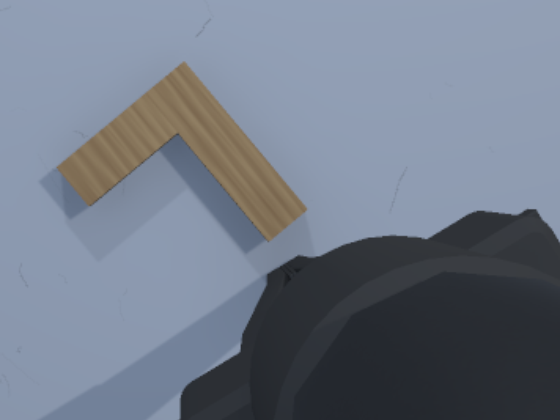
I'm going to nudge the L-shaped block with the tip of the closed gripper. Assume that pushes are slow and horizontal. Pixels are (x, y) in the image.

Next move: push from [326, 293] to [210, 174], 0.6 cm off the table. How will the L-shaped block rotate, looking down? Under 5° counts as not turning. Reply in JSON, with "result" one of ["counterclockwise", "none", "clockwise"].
{"result": "none"}
